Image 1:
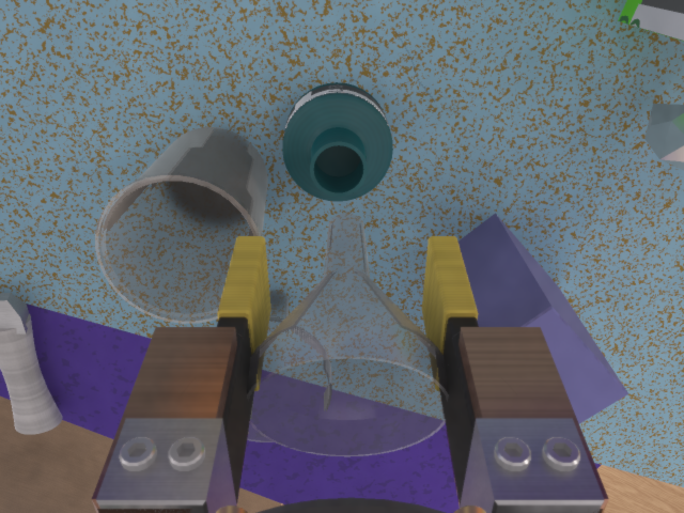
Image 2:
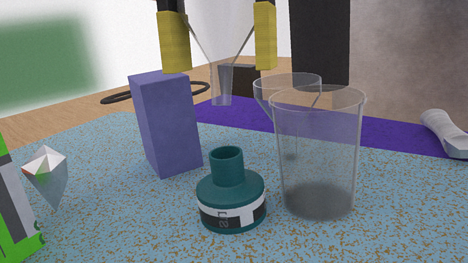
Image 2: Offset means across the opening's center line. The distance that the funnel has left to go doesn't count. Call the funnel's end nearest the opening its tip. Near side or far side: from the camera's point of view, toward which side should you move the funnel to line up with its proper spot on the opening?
Near side
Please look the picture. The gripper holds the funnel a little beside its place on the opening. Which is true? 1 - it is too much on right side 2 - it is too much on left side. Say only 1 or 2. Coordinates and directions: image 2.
1
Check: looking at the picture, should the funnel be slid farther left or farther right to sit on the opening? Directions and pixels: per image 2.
Farther left
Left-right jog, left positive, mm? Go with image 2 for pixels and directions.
1 mm
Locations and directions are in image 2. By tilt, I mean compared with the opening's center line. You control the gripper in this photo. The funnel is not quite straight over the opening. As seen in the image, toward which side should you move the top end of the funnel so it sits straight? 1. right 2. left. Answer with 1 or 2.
2
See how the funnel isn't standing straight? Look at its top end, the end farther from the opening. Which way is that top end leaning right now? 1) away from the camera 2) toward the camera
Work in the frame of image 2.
1
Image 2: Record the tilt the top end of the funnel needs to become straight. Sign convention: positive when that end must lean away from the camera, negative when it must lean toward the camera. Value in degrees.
-19°
